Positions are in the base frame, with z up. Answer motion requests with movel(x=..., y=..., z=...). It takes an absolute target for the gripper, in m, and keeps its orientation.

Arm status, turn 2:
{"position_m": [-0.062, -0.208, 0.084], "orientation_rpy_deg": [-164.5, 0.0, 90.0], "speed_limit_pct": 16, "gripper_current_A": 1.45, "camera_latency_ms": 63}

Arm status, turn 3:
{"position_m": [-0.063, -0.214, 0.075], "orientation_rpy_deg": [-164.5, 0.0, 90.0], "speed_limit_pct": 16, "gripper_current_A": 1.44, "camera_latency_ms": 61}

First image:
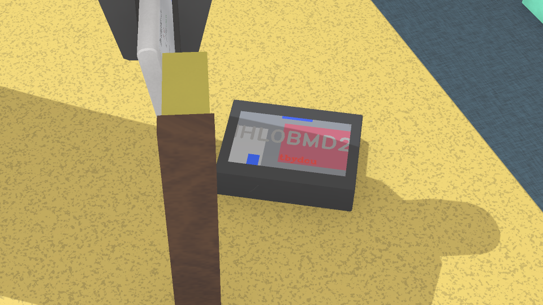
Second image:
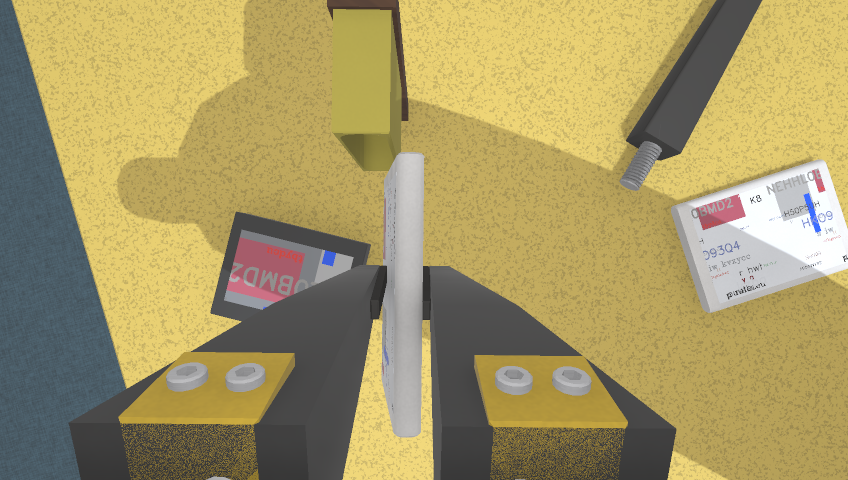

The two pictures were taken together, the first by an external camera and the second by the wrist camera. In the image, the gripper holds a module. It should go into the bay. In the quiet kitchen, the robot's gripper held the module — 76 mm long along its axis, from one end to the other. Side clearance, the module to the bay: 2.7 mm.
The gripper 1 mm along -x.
movel(x=-0.064, y=-0.214, z=0.075)

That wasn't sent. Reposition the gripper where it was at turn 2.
movel(x=-0.062, y=-0.208, z=0.084)
